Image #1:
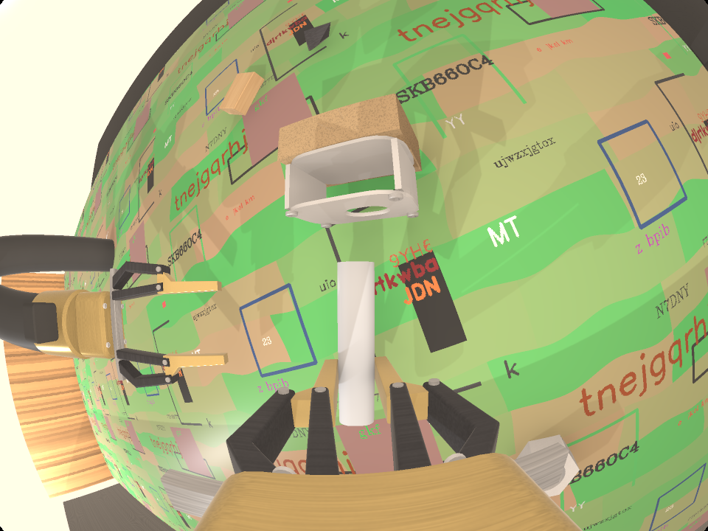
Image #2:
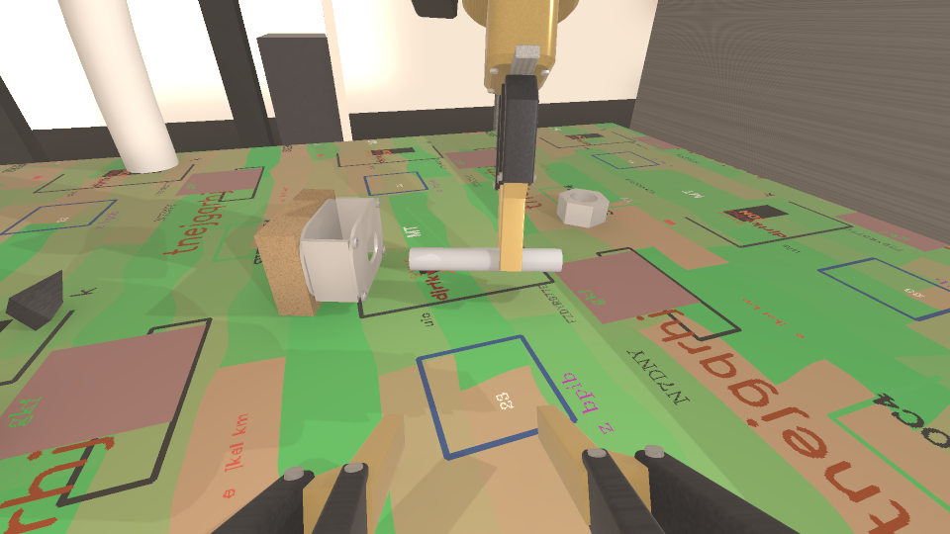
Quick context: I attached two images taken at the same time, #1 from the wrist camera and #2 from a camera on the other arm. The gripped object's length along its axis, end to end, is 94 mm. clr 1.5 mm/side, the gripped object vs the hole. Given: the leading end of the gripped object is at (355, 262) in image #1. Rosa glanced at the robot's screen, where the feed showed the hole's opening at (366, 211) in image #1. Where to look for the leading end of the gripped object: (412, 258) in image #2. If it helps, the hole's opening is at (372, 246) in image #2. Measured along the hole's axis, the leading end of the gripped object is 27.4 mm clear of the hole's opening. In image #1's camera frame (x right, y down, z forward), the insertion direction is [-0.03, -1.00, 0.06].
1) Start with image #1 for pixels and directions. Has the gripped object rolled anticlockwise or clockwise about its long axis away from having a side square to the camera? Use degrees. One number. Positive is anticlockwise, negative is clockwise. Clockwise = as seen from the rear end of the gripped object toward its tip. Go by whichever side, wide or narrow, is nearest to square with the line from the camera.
-2
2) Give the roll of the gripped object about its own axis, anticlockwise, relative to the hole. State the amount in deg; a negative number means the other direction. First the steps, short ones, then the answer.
Across its tip, its midline runs from (337, 262) to (374, 262)
Matched to the hole, that would run from (339, 263) to (373, 261)
So it's rolled about 25° clockwise
=> -25
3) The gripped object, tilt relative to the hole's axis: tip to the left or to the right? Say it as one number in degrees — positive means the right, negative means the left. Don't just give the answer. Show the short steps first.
Tip at (355, 262)
50 mm back along its center line: (356, 351)
If it were straight, that would be at (358, 350)
The difference has a component of 2.5 px to the left
At about 1.77 px/mm, that's 2.5 / 1.77 = 1.4 mm
Its rear end leans asin(1.4 / 50) = 2° that way, so its tip points to the right
=> 2
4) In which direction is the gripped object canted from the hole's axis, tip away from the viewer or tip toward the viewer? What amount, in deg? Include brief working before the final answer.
If it were straight, the gripped object would be seen about 86° from end-on
It's seen about 85° from end-on
Its rear end leans 86 - 85 = 1° toward the viewer, so its tip points away from the viewer
=> Away, 1 deg
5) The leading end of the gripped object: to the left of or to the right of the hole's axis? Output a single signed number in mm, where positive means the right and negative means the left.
-7.3
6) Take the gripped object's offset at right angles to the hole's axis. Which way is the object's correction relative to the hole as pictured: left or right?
Right
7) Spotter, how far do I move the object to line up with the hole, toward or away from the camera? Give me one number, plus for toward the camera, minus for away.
+6.1 mm
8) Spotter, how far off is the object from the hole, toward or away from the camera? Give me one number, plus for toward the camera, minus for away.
-6.1 mm
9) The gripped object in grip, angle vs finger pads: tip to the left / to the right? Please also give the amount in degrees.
Right, 2 deg
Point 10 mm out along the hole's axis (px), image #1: (367, 229)
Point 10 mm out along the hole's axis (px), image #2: (387, 247)
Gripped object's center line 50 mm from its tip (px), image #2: (489, 259)
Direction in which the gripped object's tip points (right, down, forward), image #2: [-1.00, -0.01, 0.05]
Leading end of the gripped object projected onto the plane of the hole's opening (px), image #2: (370, 257)
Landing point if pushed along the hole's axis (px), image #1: (354, 214)
